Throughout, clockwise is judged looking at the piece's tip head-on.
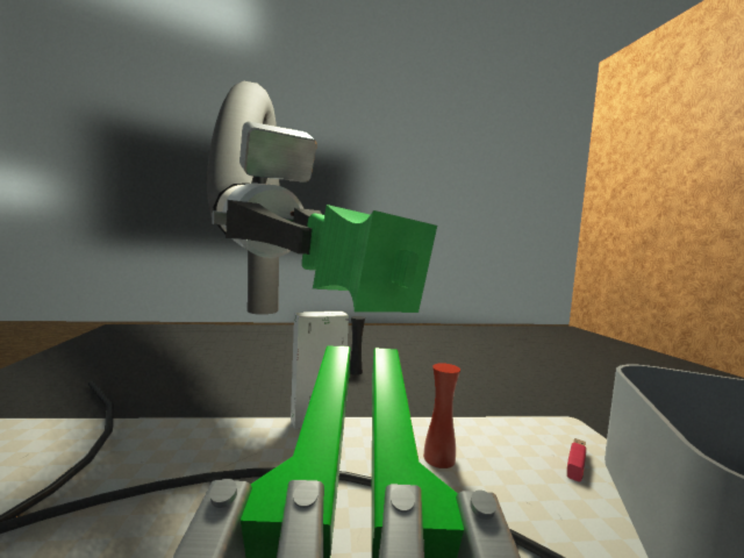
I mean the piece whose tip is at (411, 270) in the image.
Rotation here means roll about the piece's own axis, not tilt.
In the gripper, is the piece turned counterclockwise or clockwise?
Clockwise
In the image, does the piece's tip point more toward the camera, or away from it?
Toward
